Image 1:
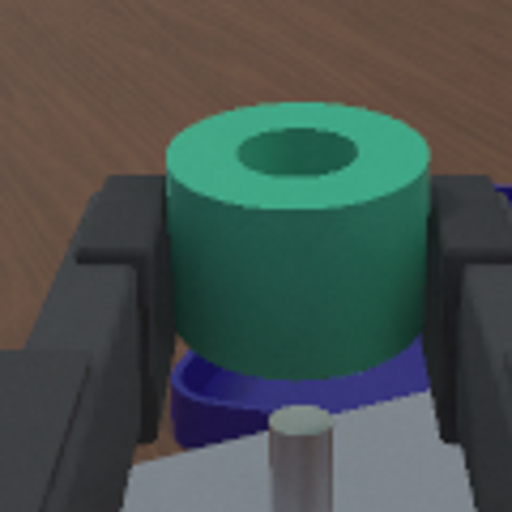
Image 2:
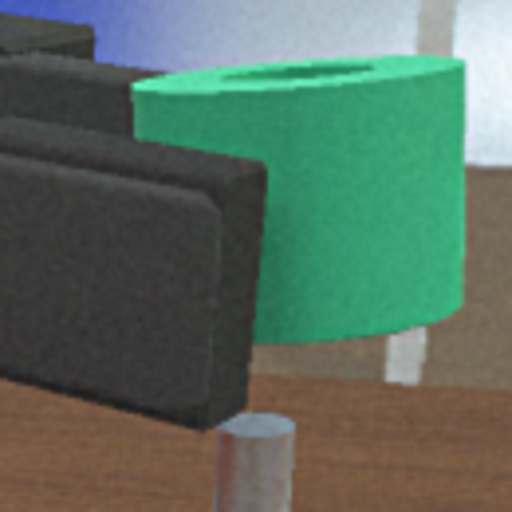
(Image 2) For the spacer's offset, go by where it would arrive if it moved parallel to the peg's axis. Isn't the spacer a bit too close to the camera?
Yes

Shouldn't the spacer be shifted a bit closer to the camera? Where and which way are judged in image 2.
No

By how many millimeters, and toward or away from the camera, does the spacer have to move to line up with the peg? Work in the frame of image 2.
1.6 mm away from the camera.

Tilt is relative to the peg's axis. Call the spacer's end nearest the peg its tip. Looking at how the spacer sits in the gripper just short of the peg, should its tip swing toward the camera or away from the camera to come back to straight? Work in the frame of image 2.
Its tip should swing 3° away from the camera.

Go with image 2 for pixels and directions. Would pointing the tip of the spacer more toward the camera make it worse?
Yes

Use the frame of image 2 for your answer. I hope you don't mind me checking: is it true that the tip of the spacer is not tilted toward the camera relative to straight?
No

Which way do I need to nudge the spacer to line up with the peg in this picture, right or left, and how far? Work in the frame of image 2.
Left, 3.3 mm

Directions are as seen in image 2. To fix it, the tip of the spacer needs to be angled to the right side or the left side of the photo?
It needs to be angled to the left side.
